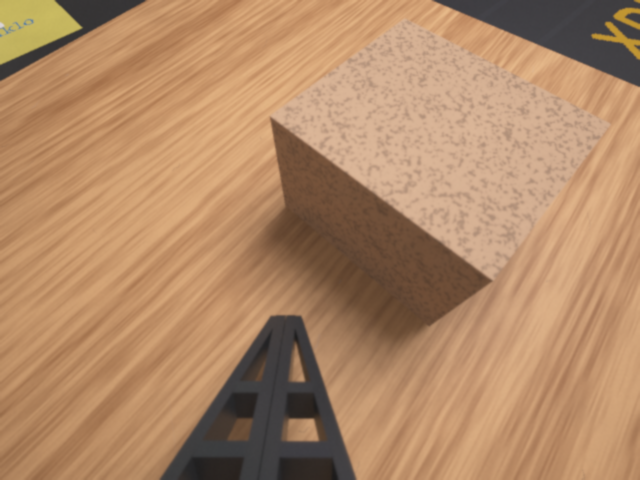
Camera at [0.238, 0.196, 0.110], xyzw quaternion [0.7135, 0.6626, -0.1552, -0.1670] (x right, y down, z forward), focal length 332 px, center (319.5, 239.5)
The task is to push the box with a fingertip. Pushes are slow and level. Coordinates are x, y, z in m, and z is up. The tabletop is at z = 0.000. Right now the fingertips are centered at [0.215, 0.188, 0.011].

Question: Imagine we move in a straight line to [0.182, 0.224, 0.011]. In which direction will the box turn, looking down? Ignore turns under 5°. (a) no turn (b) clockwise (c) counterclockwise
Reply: a

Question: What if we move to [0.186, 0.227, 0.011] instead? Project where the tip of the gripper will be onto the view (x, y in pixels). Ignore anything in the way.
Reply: [399, 225]

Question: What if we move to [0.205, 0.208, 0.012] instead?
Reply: [350, 281]
